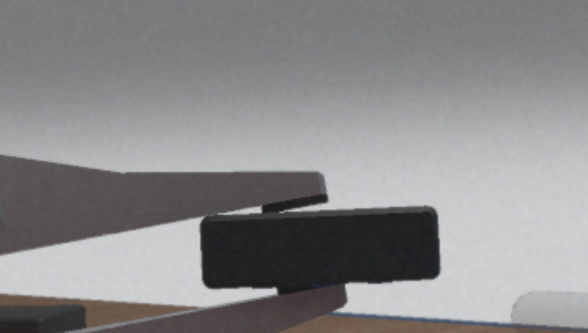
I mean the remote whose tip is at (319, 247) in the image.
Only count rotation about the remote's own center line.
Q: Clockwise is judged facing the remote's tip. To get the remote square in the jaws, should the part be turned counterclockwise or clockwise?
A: Counterclockwise
